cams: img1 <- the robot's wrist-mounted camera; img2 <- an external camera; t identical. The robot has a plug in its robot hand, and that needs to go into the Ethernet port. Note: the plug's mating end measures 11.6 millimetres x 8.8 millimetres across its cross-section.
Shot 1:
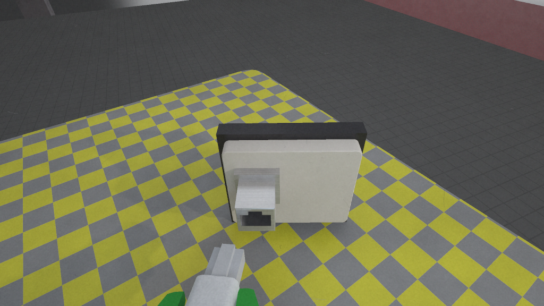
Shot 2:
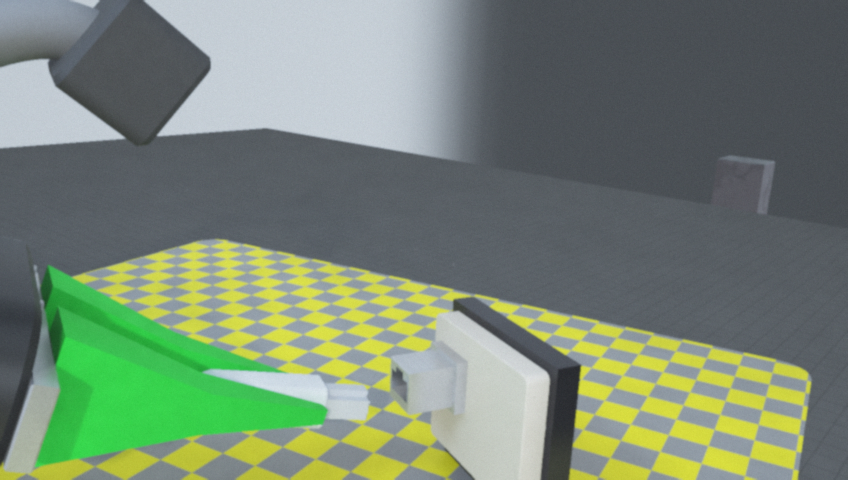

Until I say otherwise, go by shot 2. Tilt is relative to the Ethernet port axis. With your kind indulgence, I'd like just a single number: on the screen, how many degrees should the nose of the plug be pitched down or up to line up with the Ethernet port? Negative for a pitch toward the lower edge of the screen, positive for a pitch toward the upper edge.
+12°

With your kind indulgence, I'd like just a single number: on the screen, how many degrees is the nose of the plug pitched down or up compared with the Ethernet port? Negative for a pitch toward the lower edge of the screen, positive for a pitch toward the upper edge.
-12°

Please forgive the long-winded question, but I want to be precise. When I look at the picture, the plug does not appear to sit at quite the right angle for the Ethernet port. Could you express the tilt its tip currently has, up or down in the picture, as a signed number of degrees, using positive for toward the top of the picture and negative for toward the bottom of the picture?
-12°

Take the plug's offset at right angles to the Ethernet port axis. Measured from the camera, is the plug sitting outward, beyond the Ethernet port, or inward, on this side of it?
Outward

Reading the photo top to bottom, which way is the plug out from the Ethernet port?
Toward the bottom
